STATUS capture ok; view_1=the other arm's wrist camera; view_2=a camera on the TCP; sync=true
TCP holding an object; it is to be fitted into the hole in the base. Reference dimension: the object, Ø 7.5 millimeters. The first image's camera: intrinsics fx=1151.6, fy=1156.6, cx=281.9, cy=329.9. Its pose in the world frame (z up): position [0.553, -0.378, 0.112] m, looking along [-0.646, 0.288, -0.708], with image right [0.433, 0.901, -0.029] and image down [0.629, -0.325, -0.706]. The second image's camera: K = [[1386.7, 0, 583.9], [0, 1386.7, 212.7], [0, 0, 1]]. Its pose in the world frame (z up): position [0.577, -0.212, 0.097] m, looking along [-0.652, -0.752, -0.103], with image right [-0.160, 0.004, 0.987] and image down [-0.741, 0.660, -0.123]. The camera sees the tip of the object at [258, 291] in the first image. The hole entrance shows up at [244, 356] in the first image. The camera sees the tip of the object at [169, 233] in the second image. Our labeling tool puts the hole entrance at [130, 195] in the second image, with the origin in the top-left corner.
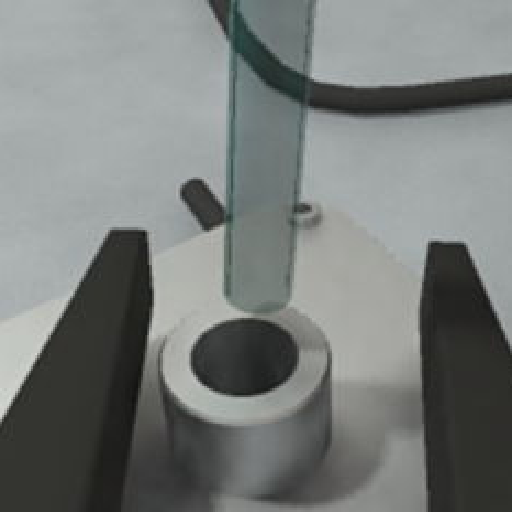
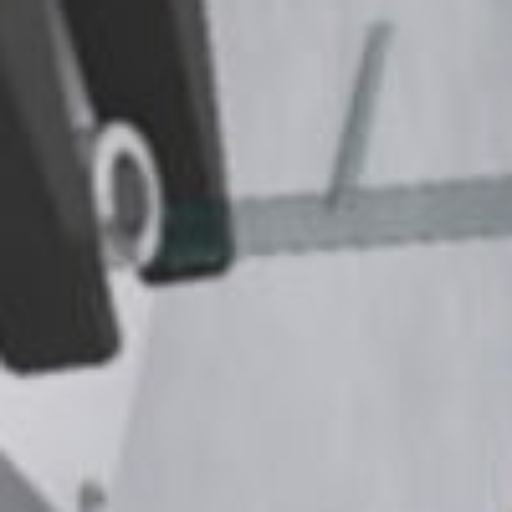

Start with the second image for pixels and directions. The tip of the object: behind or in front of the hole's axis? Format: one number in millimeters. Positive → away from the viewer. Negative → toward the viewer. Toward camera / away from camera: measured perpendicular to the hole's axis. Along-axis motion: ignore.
-0.3
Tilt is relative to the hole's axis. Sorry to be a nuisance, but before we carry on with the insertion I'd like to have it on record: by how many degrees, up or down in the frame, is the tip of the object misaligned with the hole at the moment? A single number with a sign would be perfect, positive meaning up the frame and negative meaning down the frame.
+2°
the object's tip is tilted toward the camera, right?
no
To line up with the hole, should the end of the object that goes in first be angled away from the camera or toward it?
toward
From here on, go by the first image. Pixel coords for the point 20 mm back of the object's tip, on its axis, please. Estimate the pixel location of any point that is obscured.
[266, 135]
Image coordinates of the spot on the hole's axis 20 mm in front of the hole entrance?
[233, 211]
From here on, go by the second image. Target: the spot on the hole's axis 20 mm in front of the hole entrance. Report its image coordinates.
[281, 175]
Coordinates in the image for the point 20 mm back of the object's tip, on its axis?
[318, 221]
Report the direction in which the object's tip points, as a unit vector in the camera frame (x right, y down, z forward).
[-0.98, 0.08, 0.18]
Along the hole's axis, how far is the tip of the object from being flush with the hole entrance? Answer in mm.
4.6 mm
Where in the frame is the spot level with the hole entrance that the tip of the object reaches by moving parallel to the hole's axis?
[135, 238]
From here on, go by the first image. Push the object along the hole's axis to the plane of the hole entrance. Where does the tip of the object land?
[259, 321]
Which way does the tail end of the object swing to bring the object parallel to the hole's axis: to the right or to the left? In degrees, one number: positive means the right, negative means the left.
-5
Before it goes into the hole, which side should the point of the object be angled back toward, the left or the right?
It should be angled back toward the right.
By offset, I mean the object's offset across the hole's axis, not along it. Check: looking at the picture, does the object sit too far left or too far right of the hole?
Too far right
